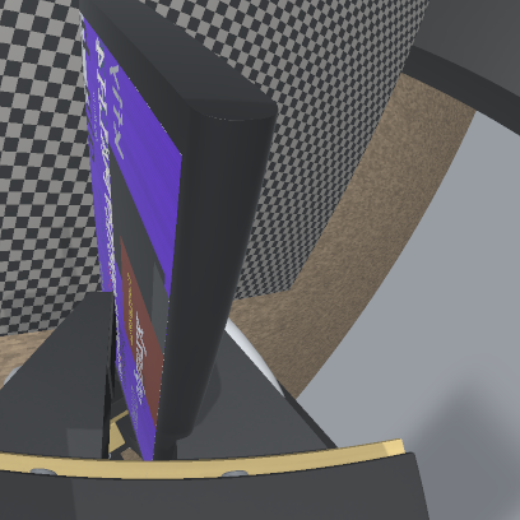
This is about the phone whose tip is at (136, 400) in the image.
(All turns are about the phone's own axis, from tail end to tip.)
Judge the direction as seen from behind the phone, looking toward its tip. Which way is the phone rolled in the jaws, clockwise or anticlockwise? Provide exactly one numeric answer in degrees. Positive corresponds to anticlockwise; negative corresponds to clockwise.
16
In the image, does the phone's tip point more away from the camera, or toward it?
away
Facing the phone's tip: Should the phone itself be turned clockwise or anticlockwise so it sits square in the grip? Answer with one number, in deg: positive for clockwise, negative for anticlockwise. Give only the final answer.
-16
